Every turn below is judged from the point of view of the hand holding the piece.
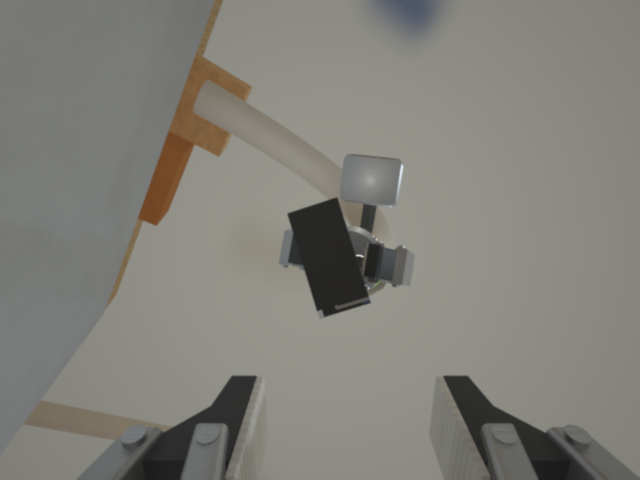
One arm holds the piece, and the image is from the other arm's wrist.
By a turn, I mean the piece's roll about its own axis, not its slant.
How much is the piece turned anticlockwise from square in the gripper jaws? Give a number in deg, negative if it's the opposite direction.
-27
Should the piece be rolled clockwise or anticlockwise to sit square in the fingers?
Anticlockwise
